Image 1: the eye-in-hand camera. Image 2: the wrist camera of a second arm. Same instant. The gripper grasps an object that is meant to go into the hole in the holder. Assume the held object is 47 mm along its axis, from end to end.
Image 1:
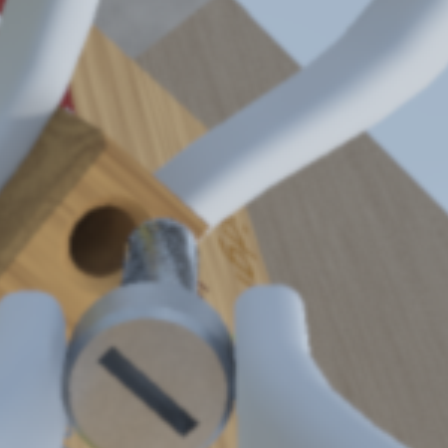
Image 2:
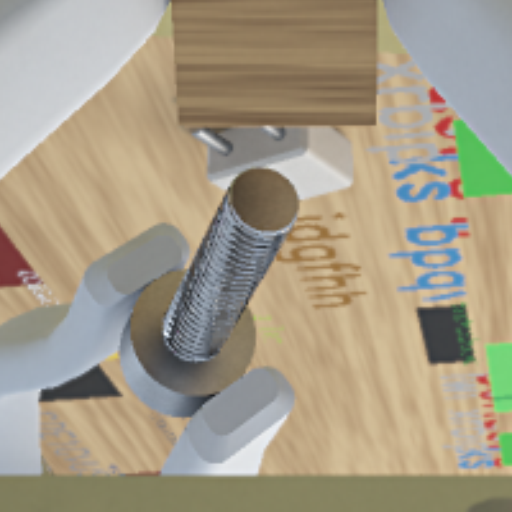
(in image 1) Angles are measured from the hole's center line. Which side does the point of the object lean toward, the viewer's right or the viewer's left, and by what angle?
The viewer's right, 26°
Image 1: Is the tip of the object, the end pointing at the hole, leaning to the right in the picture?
Yes
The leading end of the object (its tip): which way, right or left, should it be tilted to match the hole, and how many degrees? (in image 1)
Left, 26°
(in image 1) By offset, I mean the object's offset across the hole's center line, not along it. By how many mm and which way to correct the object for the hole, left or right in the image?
0.8 mm left
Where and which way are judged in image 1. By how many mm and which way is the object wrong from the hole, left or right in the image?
0.8 mm right
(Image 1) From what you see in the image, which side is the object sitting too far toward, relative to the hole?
The right
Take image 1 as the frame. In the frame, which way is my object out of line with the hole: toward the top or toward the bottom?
top
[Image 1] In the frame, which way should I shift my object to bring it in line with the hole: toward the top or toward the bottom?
bottom
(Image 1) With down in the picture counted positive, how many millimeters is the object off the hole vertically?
-4.0 mm
